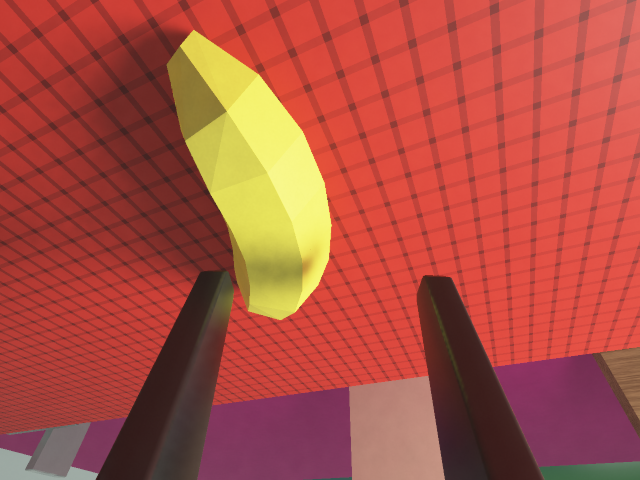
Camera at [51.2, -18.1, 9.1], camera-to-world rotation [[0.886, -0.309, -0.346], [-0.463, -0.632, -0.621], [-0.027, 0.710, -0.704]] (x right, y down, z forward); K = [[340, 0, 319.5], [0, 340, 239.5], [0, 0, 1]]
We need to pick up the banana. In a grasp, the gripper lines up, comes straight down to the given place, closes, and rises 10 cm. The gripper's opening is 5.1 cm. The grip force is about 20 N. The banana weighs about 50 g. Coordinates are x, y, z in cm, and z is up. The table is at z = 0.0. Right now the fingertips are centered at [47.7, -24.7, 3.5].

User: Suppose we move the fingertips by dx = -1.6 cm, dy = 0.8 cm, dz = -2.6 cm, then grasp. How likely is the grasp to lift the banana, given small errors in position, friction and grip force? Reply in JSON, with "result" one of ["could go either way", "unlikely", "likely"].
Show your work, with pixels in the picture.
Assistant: Open fingertips: [192, 219] and [348, 222]
Their height above the table: 0.9 cm
Way in: clear.
The fingers overlap it by 1.9 cm from their tips.
Width at the pads: 3.2 cm
Once gripped, the pads press on it head-on.
Weight: about 50 g
Center of mass: [267, 224], 0.4 cm horizontally from the middle of where it's gripped
The pads can hold that.
Answer: {"result": "likely"}

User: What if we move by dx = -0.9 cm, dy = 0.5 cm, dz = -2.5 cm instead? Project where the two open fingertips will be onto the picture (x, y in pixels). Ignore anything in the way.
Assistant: [216, 218] and [374, 221]
